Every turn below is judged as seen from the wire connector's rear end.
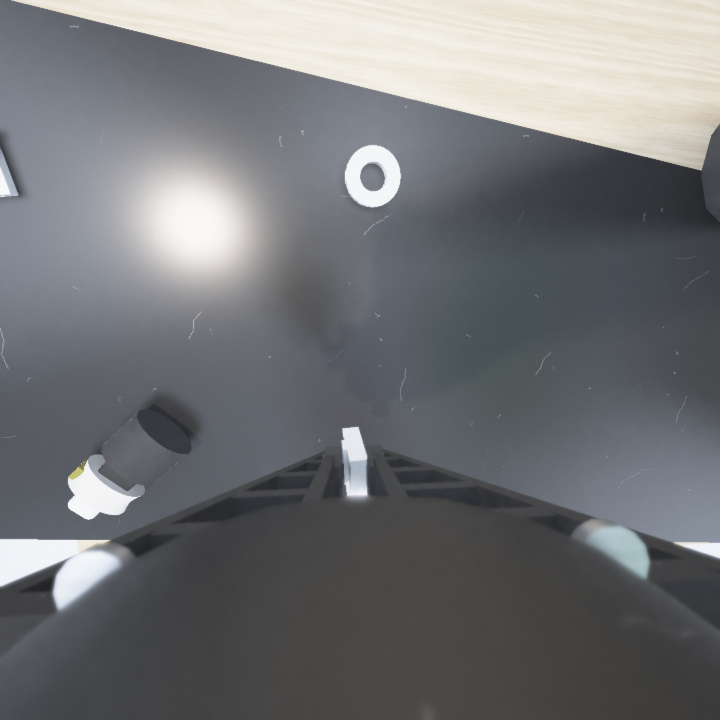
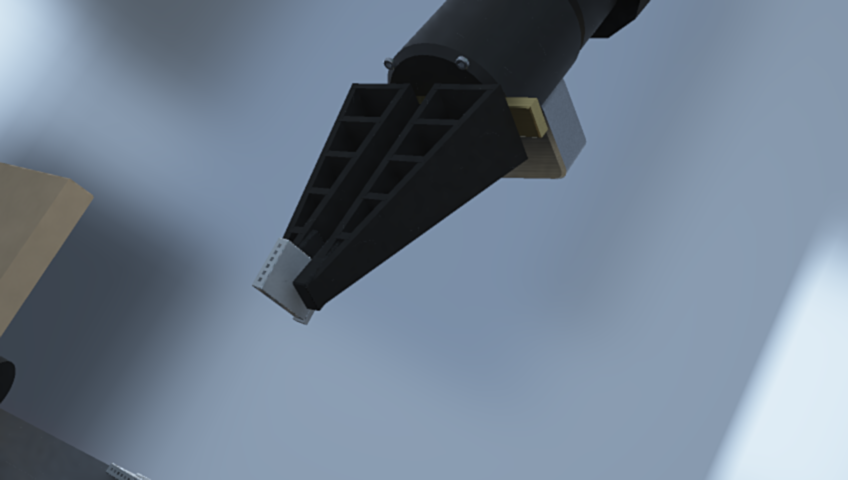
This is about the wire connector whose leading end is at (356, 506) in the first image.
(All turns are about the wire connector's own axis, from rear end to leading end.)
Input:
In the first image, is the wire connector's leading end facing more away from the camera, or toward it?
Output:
Away

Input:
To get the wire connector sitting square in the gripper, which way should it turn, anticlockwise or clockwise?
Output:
Clockwise

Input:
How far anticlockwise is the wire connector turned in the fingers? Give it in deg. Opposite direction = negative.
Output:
7
